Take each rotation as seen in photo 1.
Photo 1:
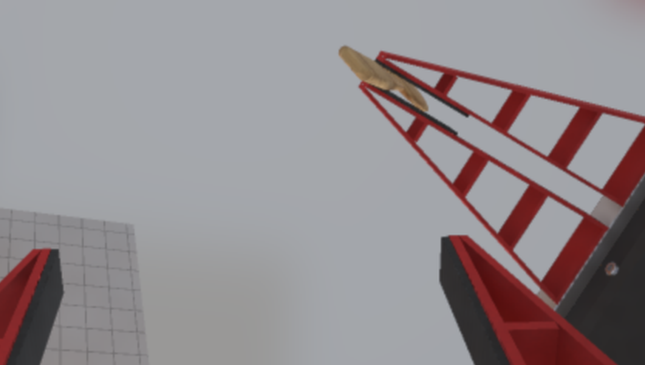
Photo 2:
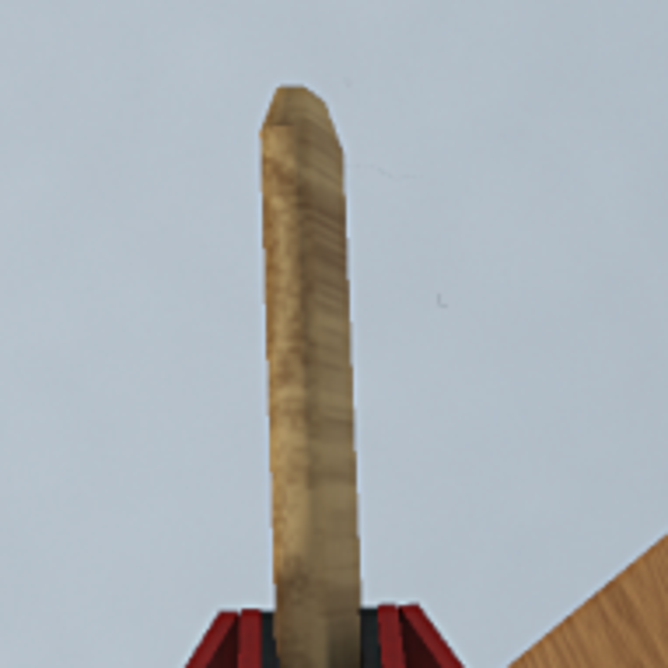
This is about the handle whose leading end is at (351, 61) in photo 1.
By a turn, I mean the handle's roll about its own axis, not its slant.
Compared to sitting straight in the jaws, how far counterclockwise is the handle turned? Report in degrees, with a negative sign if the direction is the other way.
-16
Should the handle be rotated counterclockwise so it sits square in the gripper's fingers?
Yes
